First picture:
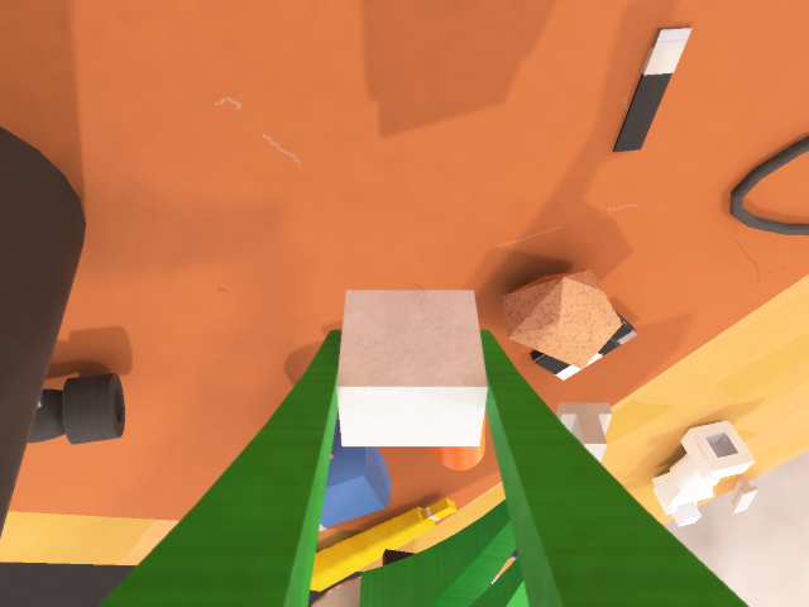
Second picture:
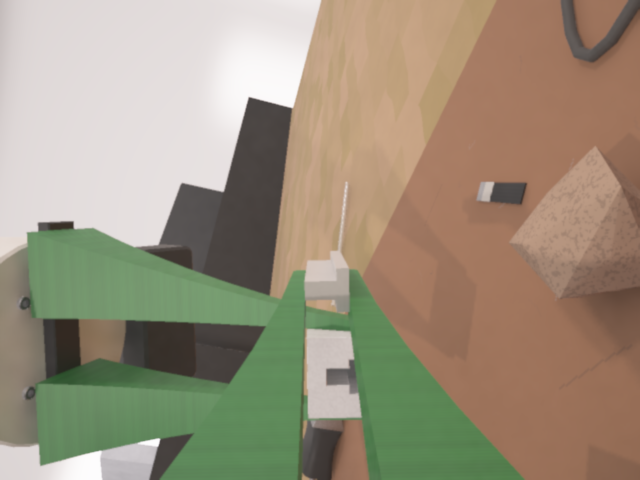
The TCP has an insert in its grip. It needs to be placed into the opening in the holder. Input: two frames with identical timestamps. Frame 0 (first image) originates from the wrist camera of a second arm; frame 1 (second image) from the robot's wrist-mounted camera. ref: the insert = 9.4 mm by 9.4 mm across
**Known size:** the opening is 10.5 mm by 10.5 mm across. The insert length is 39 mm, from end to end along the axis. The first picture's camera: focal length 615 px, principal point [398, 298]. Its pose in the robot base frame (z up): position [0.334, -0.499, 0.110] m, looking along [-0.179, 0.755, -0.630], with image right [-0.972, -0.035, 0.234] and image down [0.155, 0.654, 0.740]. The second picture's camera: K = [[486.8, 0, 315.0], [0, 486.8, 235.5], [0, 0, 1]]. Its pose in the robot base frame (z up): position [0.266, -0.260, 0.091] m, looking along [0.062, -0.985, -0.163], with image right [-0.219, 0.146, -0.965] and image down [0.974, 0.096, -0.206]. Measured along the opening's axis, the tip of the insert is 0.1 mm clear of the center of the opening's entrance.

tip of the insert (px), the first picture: [589, 422]
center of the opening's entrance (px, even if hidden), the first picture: [411, 399]
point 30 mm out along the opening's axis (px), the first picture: [409, 486]
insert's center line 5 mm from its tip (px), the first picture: [584, 439]
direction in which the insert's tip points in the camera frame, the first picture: [0.00, -0.76, -0.65]
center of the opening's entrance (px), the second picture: [344, 376]
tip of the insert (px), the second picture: [323, 267]
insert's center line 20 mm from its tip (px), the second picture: [325, 277]
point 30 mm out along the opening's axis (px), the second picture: [351, 421]
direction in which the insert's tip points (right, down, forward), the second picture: [0.00, -0.06, 1.00]
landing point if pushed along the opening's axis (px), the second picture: [323, 267]
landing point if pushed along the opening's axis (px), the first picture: [590, 422]
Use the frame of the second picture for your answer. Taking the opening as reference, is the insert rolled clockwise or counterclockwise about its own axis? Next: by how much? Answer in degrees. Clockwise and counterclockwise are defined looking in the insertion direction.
0.0°
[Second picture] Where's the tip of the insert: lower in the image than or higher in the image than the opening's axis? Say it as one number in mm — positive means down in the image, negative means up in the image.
-32.8
